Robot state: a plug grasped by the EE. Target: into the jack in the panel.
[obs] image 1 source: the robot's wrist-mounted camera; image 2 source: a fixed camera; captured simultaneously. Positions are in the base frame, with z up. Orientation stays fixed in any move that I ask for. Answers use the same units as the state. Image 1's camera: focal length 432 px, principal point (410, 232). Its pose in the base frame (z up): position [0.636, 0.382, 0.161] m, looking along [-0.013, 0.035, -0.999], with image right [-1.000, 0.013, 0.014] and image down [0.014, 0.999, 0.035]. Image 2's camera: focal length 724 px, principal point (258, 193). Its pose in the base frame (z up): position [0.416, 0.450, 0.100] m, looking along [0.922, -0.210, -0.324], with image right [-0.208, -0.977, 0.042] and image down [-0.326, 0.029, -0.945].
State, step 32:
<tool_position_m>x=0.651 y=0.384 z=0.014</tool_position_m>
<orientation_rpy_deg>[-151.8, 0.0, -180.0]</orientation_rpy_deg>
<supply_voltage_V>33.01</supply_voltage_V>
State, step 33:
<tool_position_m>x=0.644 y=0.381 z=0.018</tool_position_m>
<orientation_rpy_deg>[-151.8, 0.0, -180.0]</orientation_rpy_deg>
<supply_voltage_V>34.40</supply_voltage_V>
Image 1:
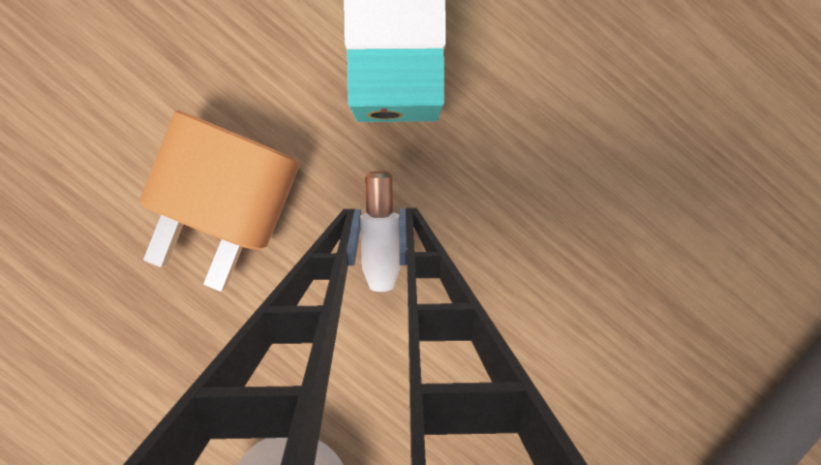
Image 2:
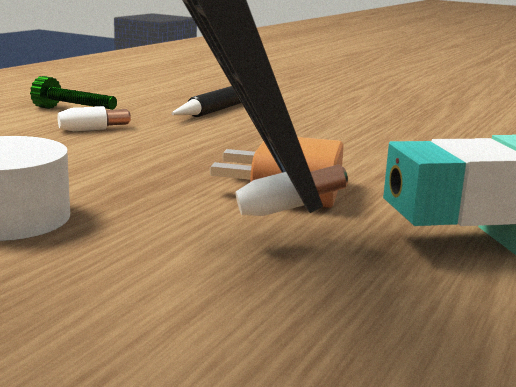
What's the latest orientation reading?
[-151.8, 0.0, -180.0]
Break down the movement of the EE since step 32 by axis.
x=-0.007 y=-0.003 z=0.004
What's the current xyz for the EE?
x=0.644 y=0.381 z=0.018
